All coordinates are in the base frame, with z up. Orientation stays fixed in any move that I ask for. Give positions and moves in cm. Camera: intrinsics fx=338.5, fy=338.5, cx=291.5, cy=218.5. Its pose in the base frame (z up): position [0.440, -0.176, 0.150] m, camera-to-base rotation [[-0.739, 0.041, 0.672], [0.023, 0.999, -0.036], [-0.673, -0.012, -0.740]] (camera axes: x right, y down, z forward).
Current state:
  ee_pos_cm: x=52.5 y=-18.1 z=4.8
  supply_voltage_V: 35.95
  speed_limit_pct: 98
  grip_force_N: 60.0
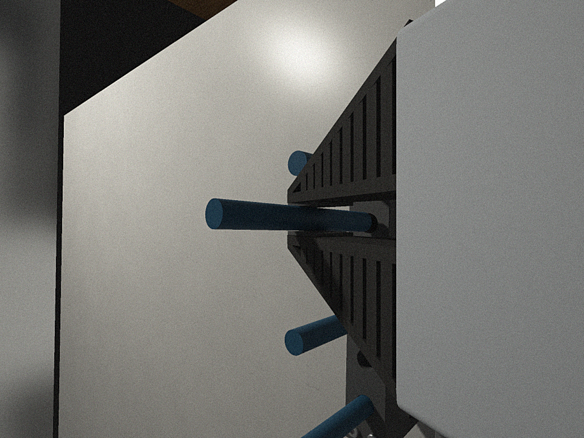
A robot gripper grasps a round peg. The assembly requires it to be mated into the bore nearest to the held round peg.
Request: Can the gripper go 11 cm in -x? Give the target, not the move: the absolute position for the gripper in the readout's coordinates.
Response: x=41.5 y=-18.1 z=4.8

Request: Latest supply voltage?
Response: 35.95 V

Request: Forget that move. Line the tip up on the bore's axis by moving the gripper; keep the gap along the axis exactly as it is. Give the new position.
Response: x=52.5 y=-18.0 z=4.8
